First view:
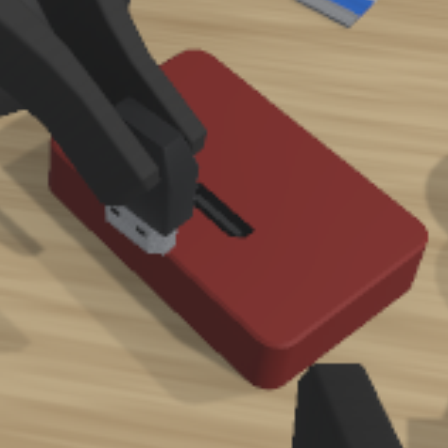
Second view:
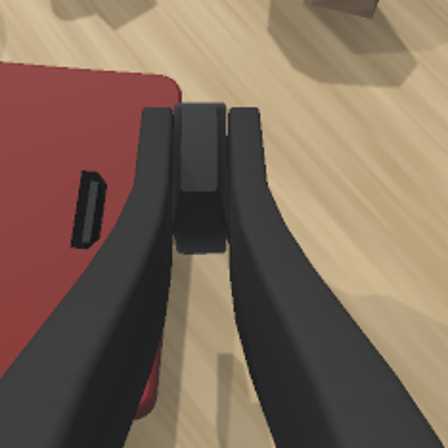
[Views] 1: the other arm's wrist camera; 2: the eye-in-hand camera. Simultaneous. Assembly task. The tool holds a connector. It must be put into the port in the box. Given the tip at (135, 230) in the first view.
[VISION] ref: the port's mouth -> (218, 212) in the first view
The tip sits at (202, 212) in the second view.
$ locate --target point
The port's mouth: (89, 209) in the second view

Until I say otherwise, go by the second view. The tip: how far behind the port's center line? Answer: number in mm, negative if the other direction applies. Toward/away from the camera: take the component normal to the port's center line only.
-7
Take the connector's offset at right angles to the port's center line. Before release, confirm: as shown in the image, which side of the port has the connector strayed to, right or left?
Right
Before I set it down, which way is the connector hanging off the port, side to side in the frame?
Right
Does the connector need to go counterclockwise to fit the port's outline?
No
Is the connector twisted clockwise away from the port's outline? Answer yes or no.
No
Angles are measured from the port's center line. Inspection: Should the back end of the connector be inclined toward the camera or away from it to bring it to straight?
The back end should be inclined 2° away from the camera.
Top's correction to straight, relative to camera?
2° away from the camera.
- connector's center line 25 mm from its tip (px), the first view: (144, 133)
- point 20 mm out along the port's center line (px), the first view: (230, 142)
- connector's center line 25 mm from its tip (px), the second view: (199, 156)
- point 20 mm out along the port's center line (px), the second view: (73, 165)
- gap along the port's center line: 9 mm
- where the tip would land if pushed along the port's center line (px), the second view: (202, 229)
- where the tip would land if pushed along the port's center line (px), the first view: (132, 259)
